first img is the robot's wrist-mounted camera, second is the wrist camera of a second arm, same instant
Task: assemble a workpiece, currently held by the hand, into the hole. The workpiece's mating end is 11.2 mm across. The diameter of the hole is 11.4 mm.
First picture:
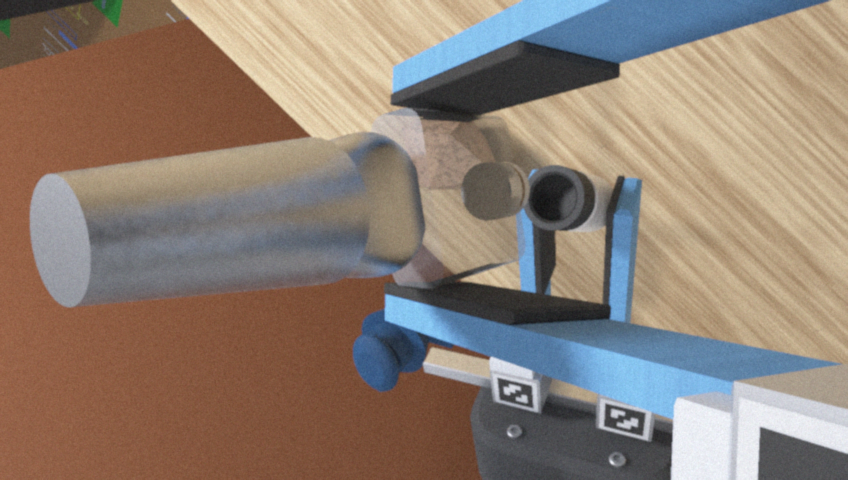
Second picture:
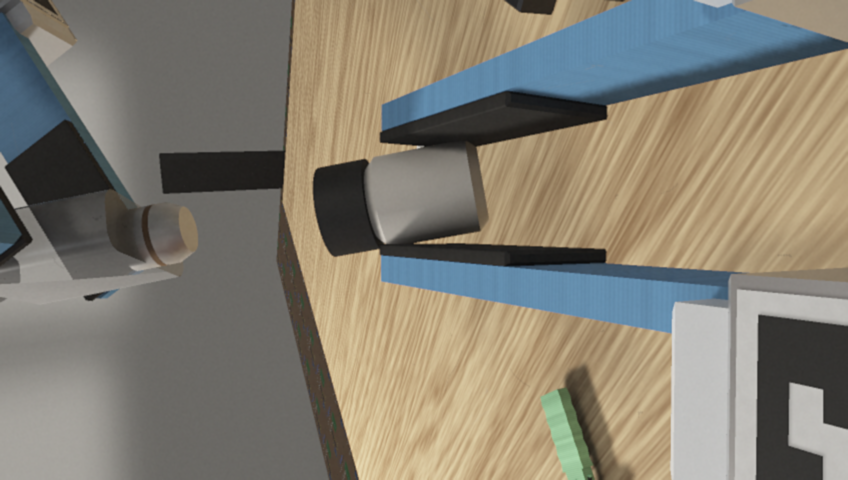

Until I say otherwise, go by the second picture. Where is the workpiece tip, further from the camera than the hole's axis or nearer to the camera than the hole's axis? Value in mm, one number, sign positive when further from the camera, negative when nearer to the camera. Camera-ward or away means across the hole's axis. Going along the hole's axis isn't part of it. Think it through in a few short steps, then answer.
The second picture: tip at (188, 229), hole at (328, 212)
The first picture: tip at (511, 188), hole at (552, 197)
Let g be the gap along the axis, d the offset away from the second picture's camera, and s the offset downward in the second picture
s ≈ -1.6 mm
In the second picture it looks 25.0 mm out along the axis: 0.97 g - 0.26 d = 25.0
In the first picture it looks -0.3 mm across the axis (down is positive): -1.0 d - 0.02 s = -0.3
Solving: g = 25.9 mm, d = 0.3 mm
Final answer: 0.3
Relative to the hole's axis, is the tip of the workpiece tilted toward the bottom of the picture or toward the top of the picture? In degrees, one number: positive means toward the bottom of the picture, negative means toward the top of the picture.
-1
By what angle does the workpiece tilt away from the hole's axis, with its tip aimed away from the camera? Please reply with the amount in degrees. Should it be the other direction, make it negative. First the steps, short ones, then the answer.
Tip at (188, 229)
30 mm back along its center line: (23, 262)
If it were straight, that would be at (38, 257)
The difference has a component of 17.2 px nearer to the camera
At about 4.19 px/mm, that's 17.2 / 4.19 = 4.1 mm
Its rear end leans asin(4.1 / 30) = 8° that way, so its tip points further from the camera
Final answer: 8
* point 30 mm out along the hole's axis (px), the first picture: (494, 187)
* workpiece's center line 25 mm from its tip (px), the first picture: (441, 196)
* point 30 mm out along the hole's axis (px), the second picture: (168, 241)
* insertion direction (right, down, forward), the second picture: [0.98, -0.17, -0.11]
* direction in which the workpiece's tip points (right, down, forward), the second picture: [0.98, -0.20, 0.02]
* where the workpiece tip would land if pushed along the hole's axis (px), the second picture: (326, 203)
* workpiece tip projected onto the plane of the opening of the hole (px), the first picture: (558, 197)
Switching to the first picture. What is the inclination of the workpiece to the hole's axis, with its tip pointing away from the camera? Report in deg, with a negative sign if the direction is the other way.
-1
